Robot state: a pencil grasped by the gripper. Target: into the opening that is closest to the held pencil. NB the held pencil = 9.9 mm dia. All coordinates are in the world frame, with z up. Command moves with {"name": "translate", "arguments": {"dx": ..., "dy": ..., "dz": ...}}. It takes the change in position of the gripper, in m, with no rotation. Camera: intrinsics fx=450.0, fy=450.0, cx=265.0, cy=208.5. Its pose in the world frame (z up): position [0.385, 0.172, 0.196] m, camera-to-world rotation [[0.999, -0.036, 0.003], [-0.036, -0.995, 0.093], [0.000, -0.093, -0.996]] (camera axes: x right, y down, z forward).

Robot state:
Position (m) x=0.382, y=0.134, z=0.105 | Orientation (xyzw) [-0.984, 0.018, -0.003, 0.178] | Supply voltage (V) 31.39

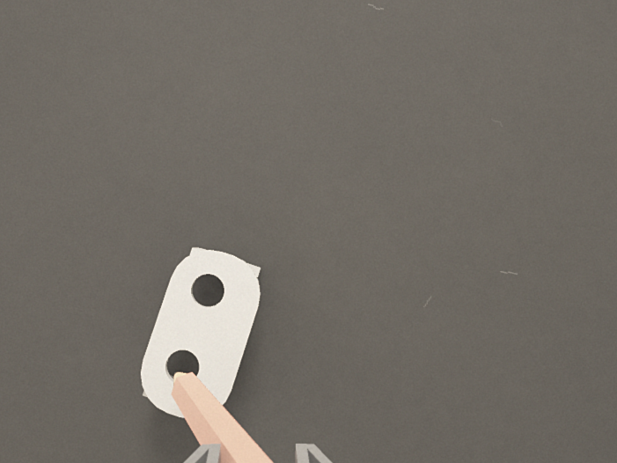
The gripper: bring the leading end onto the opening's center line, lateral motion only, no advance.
{"name": "translate", "arguments": {"dx": 0.000, "dy": -0.001, "dz": 0.000}}

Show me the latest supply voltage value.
31.39 V
